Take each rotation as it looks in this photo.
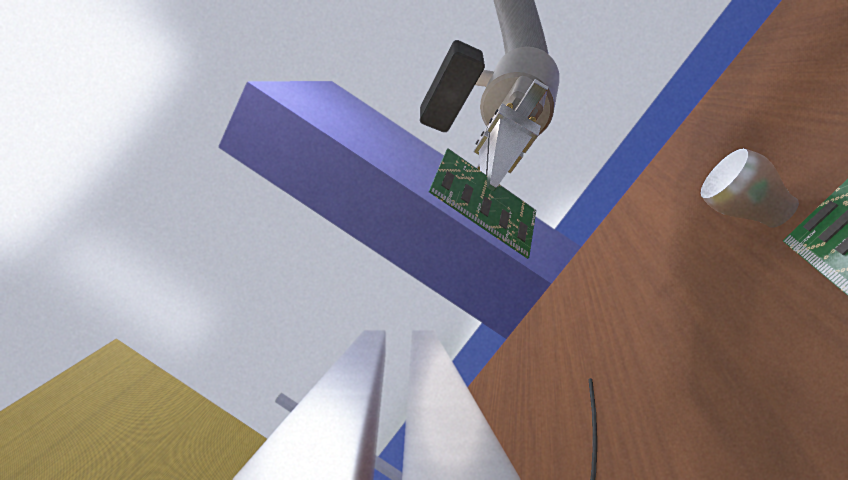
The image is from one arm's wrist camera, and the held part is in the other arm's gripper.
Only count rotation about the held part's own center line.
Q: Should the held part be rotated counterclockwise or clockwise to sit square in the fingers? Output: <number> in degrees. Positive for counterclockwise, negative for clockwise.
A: 7

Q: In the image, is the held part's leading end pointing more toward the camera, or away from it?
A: Toward

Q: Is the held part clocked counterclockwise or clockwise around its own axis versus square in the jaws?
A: Clockwise
